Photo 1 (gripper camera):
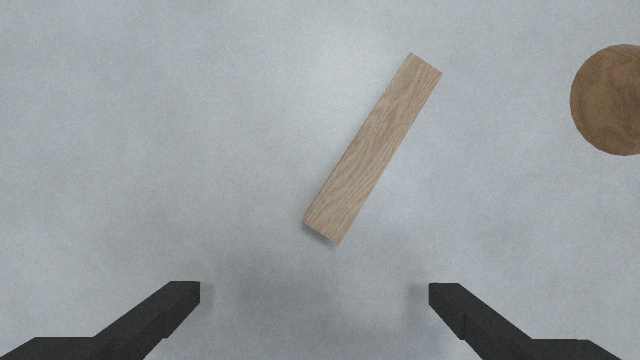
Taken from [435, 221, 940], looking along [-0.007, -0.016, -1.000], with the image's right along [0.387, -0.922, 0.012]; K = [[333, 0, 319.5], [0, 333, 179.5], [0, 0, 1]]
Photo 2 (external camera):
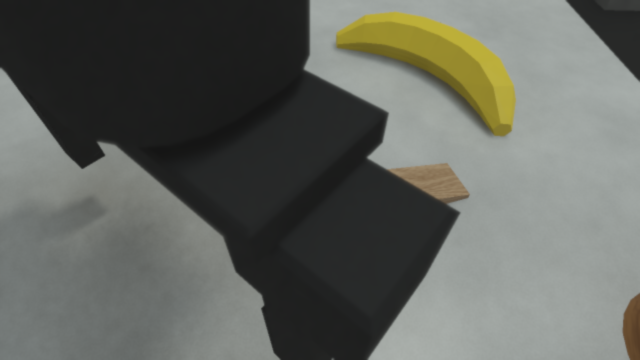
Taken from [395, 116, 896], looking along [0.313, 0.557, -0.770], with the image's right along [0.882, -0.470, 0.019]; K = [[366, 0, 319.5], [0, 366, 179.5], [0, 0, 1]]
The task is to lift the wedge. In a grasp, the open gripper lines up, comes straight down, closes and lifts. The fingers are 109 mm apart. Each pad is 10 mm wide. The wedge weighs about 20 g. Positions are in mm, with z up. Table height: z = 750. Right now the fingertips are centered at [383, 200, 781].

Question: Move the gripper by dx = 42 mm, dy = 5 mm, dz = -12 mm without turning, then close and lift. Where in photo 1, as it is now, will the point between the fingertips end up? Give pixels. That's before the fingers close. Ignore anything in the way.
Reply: [336, 204]

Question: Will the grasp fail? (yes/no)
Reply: yes
